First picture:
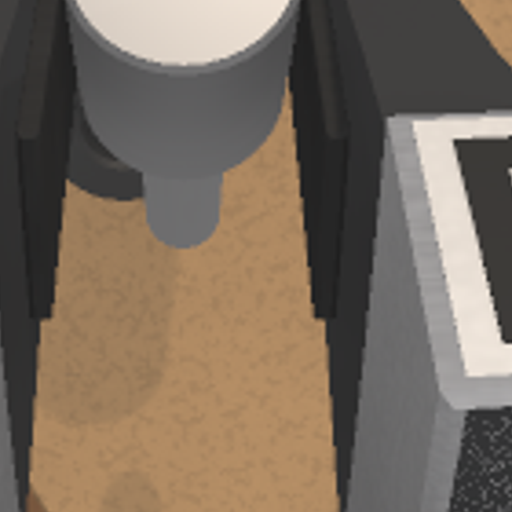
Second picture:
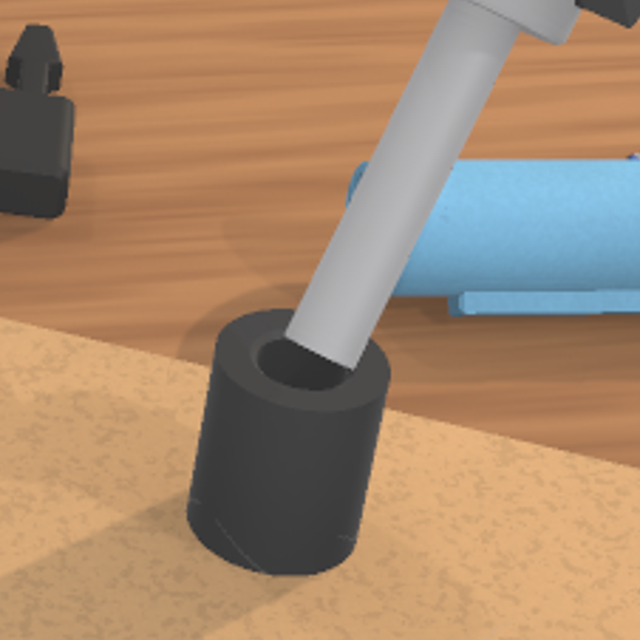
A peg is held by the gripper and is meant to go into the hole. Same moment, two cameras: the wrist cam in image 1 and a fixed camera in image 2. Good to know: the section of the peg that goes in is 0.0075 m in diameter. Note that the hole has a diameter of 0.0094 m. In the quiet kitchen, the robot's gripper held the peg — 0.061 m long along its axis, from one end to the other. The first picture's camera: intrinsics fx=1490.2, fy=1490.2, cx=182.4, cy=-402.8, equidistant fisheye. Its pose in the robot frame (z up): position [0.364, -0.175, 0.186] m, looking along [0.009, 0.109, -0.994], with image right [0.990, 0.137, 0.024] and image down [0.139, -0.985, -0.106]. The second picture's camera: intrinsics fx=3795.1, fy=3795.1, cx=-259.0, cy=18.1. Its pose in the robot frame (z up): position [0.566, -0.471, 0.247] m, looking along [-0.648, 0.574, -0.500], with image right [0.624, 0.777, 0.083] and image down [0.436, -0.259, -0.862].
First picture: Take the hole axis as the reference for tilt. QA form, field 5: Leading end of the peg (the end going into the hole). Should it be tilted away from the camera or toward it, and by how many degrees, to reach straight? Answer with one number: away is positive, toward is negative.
-34°

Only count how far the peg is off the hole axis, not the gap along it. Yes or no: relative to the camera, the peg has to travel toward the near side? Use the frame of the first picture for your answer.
Yes

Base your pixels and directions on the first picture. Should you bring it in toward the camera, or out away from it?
In toward the camera

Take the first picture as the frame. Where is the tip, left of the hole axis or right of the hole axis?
right

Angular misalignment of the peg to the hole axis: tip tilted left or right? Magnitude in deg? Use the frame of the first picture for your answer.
right, 1°

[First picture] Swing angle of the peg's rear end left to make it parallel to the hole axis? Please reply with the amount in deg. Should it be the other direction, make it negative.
-1
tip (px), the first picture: (182, 213)
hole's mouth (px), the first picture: (122, 122)
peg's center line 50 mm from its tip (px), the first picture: (182, 24)
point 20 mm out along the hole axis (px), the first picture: (119, 172)
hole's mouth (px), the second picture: (302, 359)
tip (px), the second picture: (319, 352)
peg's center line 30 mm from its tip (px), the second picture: (453, 77)
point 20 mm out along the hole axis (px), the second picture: (334, 194)
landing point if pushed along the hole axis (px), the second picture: (306, 417)
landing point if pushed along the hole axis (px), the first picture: (181, 192)

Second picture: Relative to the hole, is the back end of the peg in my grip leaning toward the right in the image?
Yes

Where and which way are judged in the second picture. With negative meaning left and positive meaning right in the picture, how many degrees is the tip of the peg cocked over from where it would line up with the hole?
-15°

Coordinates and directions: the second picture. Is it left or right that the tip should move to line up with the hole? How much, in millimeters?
left, 1.4 mm

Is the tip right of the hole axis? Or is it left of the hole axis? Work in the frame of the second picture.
right

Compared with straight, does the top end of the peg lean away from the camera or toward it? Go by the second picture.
away

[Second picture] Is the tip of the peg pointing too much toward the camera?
Yes
